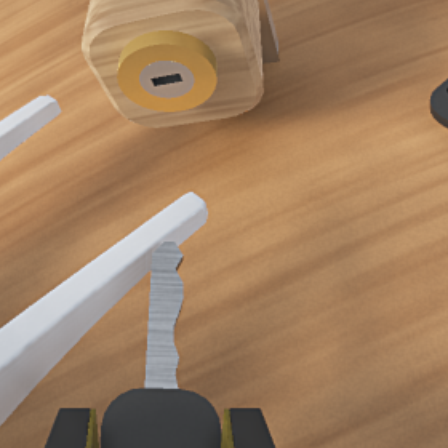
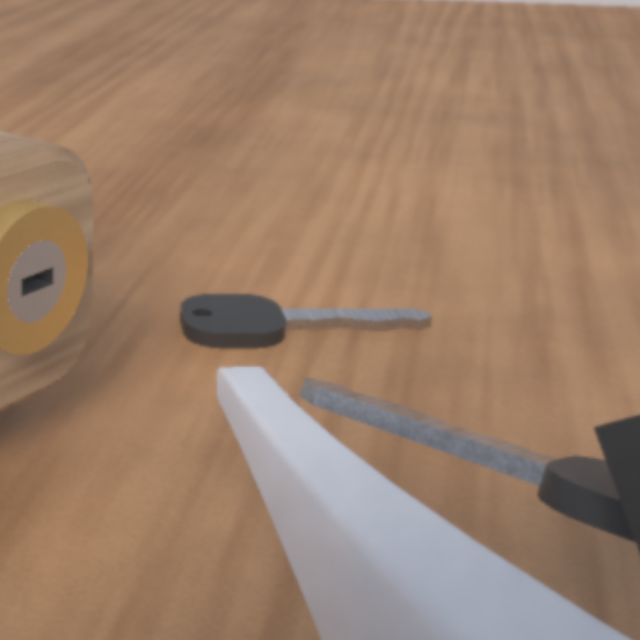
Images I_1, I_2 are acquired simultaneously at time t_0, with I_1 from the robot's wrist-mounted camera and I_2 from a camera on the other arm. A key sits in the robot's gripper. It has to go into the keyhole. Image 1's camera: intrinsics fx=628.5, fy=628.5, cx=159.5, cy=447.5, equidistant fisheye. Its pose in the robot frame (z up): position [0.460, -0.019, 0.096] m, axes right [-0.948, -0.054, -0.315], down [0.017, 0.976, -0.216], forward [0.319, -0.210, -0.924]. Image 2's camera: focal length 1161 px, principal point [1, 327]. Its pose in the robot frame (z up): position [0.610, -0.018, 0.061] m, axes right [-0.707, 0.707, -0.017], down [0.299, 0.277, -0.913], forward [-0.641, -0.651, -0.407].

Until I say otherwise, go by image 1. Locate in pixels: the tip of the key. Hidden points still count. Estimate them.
[169, 244]
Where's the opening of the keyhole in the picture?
[166, 79]
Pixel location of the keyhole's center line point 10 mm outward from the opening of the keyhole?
[164, 110]
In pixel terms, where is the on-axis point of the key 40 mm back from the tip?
[160, 446]
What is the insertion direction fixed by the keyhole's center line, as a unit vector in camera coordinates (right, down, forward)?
[0.05, -0.98, 0.21]
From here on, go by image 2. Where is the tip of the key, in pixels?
[305, 387]
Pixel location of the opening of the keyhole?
[37, 281]
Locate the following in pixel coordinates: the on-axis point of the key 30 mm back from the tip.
[554, 473]
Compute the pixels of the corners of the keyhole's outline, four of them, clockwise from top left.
[20, 279], [53, 266], [53, 284], [21, 297]
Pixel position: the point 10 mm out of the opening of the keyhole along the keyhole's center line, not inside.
[89, 299]
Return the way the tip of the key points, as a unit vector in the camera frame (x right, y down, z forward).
[-0.71, -0.27, 0.64]
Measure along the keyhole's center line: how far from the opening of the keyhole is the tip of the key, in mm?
43.6 mm
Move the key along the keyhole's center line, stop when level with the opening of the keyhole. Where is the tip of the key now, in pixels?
[46, 295]
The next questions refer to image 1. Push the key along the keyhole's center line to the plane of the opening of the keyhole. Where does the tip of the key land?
[178, 86]
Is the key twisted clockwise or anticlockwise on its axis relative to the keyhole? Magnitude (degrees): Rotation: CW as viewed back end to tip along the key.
clockwise, 18°
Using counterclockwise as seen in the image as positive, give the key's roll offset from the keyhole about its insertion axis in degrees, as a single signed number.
-18
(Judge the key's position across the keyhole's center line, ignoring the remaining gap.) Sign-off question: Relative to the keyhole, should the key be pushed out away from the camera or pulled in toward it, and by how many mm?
In toward the camera, 1.9 mm
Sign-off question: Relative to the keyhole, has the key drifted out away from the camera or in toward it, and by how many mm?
Out away from the camera, 1.9 mm
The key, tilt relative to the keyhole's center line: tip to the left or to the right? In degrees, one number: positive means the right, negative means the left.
-1
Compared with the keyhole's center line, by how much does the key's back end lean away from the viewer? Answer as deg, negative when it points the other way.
0
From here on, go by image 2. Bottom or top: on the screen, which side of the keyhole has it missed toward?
bottom
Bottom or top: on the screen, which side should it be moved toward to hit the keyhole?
top
